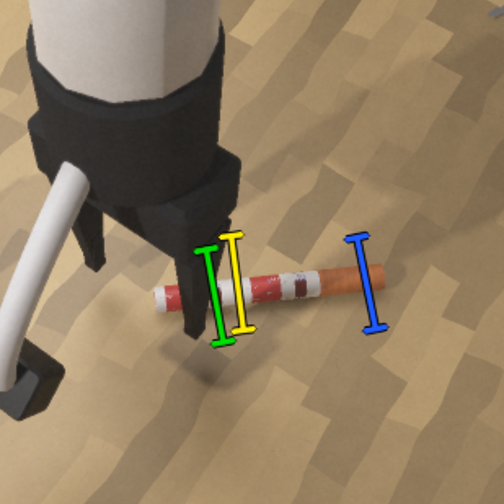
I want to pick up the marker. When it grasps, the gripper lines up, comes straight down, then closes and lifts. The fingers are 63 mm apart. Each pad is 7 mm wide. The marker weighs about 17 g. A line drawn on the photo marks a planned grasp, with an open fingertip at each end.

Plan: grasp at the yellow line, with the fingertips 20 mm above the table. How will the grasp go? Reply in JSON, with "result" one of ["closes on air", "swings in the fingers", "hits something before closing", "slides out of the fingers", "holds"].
{"result": "closes on air"}
